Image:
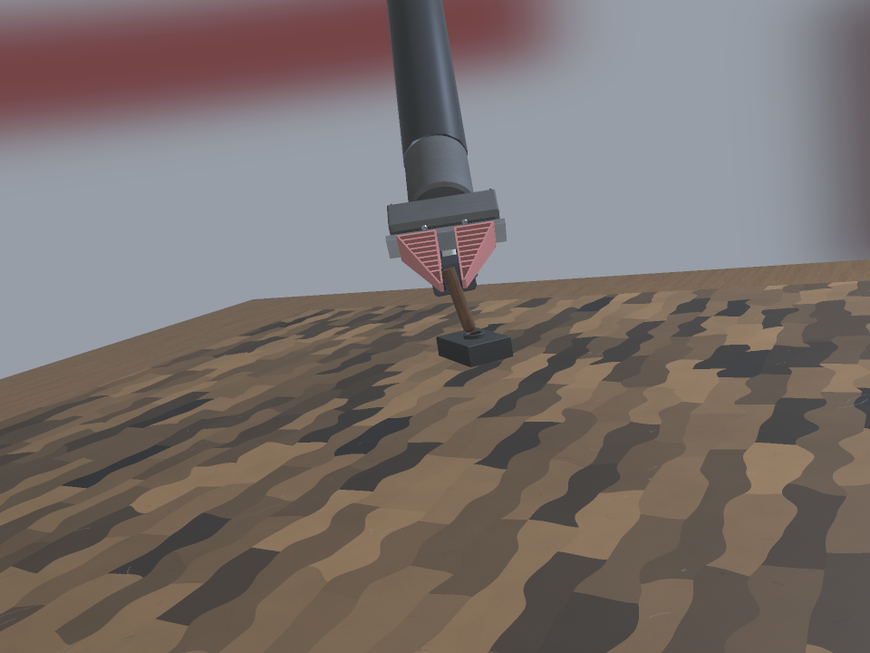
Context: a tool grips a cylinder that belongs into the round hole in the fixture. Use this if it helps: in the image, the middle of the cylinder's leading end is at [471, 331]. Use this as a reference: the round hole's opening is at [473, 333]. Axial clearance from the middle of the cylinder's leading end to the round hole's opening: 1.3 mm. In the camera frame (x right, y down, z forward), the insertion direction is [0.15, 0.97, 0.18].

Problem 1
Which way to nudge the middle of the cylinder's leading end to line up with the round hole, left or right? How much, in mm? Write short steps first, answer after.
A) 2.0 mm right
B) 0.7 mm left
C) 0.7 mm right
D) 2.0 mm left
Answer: Tip at [471, 331], round hole at [473, 333]
Gap along the axis ≈ 1.3 mm
Pushed straight in, it lands at [471, 333]
Its miss has a component of 2.4 px left
Scale that way ≈ 1.23 px/mm
Offset = 2.4 / 1.23 = 2.0 mm
=> A
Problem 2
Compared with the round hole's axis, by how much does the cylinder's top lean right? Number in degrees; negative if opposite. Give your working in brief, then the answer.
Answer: Tip at [471, 331]
50 mm back along its center line: [449, 274]
If it were straight, that would be at [462, 271]
The difference has a component of 12.6 px left
At about 1.24 px/mm, that's 12.6 / 1.24 = 10.2 mm
Its top leans asin(10.2 / 50) = 12° that way, so its tip points right
=> -12
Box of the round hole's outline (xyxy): [466, 331, 480, 334]
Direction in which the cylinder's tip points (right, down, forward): [0.35, 0.92, 0.17]
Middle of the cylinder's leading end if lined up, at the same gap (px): [473, 331]
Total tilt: 12°
